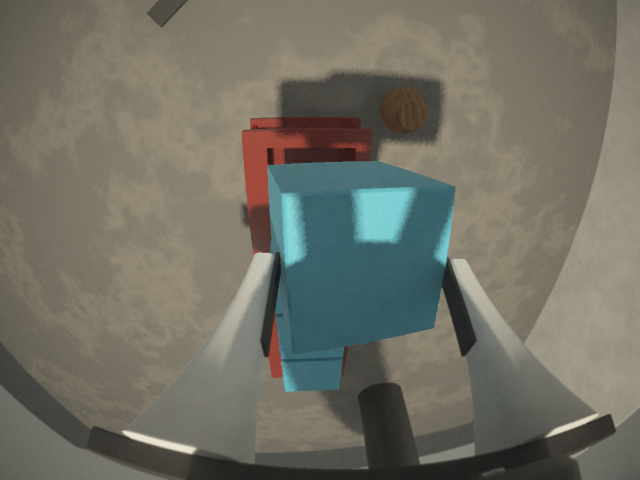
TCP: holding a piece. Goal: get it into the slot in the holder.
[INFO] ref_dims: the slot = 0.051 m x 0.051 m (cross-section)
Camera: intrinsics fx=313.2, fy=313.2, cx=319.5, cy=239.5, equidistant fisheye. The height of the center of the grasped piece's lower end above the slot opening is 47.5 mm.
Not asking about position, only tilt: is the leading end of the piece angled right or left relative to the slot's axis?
left
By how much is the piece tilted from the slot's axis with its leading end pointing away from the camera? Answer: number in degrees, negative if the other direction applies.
11
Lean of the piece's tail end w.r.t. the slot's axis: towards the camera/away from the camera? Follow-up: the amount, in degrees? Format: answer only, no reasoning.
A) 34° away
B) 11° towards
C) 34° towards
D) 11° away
B
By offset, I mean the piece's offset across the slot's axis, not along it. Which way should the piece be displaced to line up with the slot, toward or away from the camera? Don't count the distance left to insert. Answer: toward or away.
away
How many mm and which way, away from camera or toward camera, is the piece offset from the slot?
6.4 mm toward the camera.
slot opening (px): [311, 188]
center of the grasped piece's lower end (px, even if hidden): [325, 216]
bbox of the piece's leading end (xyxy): [269, 162, 376, 270]
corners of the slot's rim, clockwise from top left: [266, 148], [356, 147], [350, 224], [271, 225]
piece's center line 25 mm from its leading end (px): [340, 235]
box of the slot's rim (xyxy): [266, 147, 356, 225]
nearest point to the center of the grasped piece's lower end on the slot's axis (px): [316, 230]
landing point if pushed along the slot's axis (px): [318, 177]
